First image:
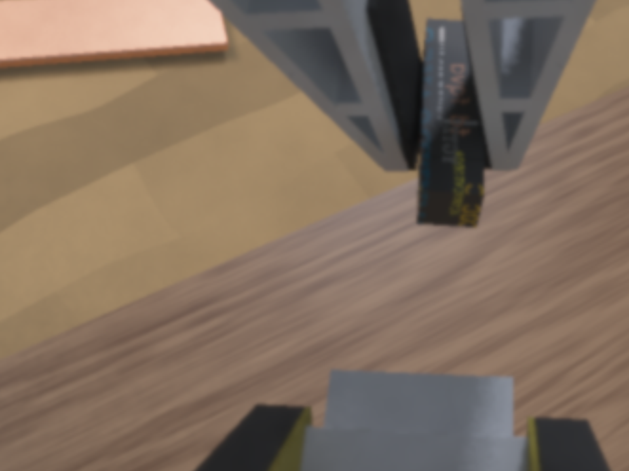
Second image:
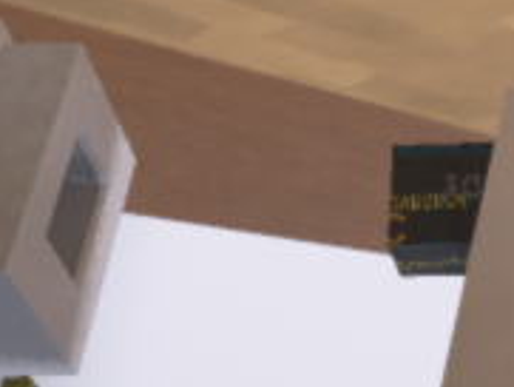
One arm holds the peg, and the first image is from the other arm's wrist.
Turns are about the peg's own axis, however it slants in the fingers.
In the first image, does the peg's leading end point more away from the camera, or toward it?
toward
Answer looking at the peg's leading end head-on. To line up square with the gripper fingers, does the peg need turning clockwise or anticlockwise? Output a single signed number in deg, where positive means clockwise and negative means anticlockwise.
-12
